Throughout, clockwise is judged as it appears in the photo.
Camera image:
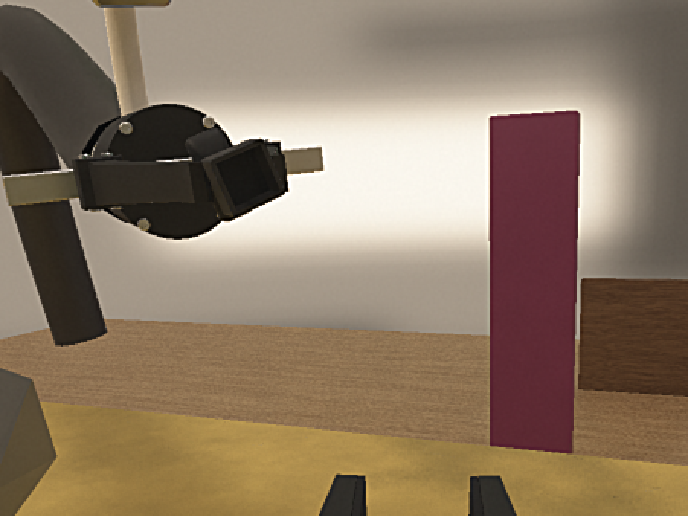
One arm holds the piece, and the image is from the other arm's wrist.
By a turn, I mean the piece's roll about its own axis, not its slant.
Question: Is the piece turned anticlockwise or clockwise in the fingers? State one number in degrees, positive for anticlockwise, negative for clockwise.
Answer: 17
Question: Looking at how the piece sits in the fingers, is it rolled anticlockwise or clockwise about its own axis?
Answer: Anticlockwise
